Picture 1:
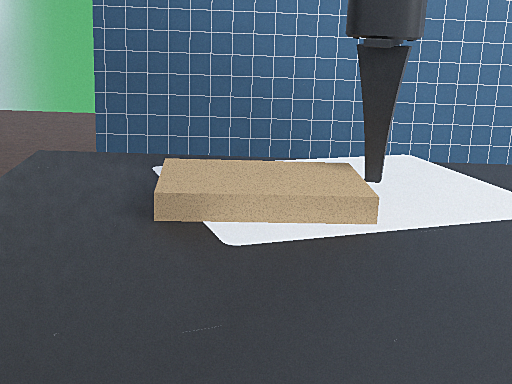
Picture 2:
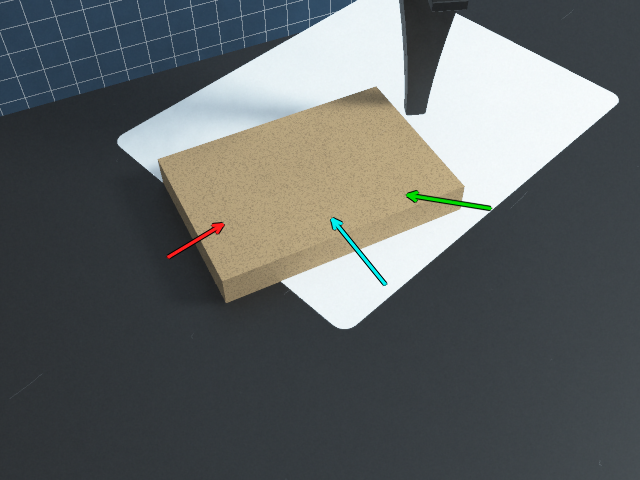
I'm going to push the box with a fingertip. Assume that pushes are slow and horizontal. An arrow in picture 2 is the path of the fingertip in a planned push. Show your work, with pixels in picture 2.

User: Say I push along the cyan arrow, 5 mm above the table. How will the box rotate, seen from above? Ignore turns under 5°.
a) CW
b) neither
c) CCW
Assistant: Center of mass: (308, 184)
Path: (384, 283) to (332, 219)
The line of the push goes through the center of mass.
That leaves almost no lever to turn it.
Answer: b
